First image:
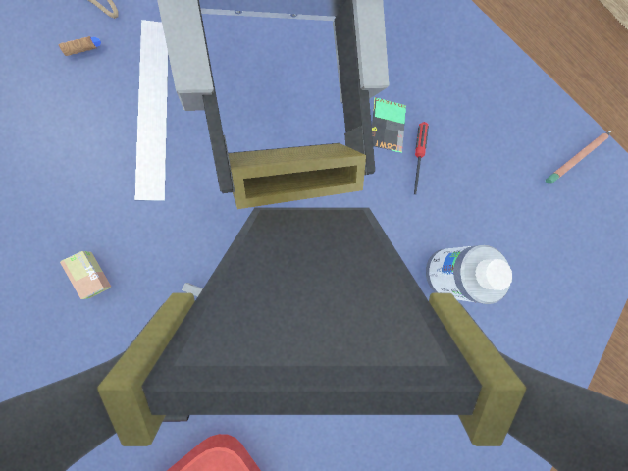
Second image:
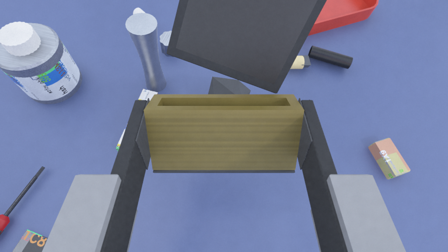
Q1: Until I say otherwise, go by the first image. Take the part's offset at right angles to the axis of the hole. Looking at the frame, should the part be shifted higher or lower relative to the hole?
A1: Higher
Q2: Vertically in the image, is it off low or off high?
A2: Low
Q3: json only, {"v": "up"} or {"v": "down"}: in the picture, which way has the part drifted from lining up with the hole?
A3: {"v": "down"}
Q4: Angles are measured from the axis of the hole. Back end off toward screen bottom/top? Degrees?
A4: Toward screen top, 7°
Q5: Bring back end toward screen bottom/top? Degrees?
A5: Toward screen bottom, 7°
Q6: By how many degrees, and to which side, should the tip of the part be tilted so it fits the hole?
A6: 20° to the left
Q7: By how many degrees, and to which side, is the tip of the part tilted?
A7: 20° to the right
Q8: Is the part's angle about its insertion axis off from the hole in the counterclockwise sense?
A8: No.
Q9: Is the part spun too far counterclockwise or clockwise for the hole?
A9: Clockwise
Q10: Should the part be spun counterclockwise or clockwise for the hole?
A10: Counterclockwise
